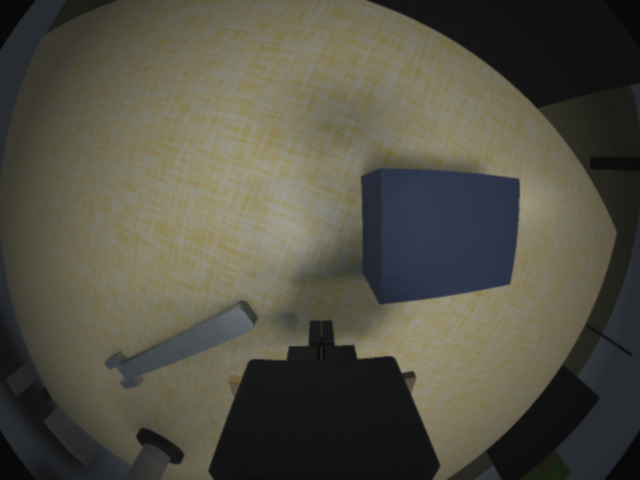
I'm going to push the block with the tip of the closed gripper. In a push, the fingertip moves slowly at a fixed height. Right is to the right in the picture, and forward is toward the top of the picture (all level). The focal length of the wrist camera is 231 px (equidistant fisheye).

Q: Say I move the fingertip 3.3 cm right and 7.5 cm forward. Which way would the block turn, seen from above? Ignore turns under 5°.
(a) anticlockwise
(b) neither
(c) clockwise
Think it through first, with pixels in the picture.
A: The push goes from [321, 336] to [377, 225].
In the picture, it goes mostly up.
The center of mass is at [441, 229]. Projected to the push's height, it's at [434, 227].
The push's line passes left of the center of mass.
Pushing up, left of the center of mass, turns it clockwise.
Answer: c
